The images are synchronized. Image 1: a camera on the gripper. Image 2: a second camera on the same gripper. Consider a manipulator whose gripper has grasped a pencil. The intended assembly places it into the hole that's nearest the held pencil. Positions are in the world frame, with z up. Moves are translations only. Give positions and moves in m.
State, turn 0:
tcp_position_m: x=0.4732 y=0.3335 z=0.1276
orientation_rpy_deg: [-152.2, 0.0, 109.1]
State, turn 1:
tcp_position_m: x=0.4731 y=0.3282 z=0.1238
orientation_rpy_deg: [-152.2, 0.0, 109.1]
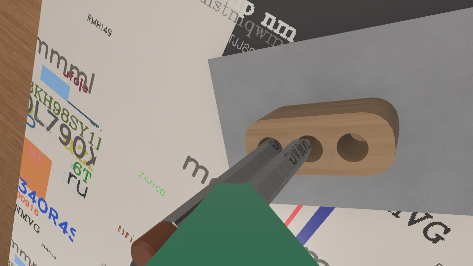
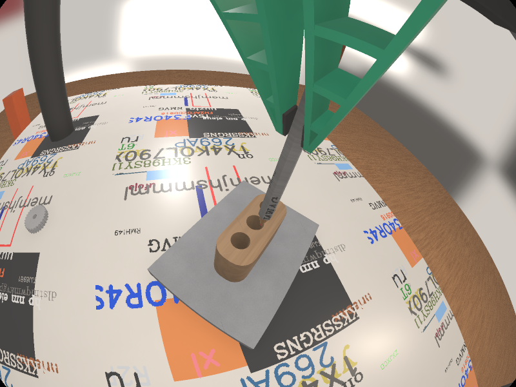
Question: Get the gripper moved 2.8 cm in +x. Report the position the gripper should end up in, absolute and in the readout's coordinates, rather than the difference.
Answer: x=0.5011 y=0.3282 z=0.1238
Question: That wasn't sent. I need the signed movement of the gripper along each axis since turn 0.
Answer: x=-0.0001 y=-0.0053 z=-0.0038
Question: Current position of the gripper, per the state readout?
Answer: x=0.4731 y=0.3282 z=0.1238
